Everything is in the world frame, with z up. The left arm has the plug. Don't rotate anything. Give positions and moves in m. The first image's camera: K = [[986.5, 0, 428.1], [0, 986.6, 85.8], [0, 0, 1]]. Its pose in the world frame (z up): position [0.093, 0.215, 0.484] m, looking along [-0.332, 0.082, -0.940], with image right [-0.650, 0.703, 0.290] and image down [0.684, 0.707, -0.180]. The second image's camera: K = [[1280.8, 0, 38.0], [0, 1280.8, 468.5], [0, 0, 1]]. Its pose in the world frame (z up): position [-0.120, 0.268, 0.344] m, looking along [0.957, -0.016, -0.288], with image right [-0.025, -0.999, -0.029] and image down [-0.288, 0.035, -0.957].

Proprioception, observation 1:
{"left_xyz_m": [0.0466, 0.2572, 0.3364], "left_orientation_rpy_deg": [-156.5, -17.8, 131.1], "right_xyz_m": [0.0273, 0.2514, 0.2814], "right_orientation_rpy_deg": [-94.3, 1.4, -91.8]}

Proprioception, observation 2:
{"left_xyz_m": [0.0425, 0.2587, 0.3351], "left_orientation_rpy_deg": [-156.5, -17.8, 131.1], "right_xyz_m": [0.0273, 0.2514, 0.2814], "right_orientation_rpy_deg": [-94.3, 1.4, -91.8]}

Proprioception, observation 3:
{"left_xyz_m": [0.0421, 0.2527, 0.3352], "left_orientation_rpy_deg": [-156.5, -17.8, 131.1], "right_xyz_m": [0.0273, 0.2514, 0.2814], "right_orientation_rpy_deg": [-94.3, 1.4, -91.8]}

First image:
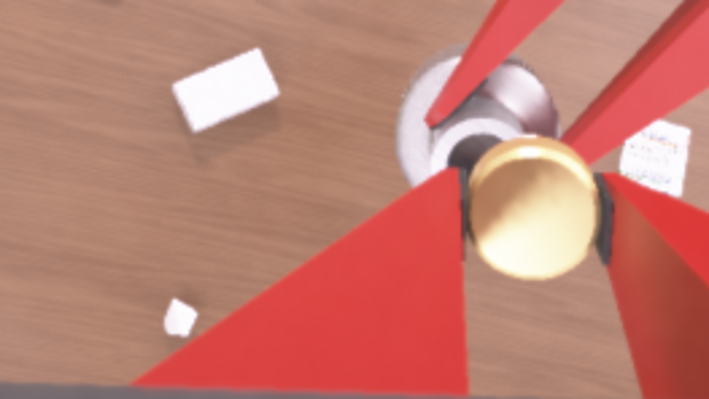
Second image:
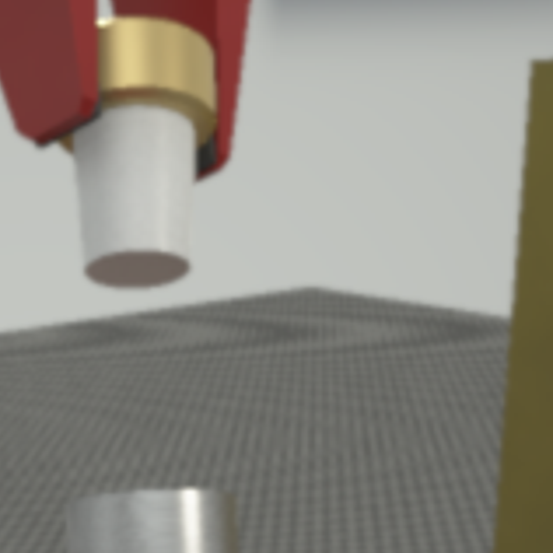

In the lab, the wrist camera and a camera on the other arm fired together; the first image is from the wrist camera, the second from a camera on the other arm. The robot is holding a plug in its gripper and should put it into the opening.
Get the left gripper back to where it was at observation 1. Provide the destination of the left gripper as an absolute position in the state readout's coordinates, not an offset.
[0.0466, 0.2572, 0.3364]
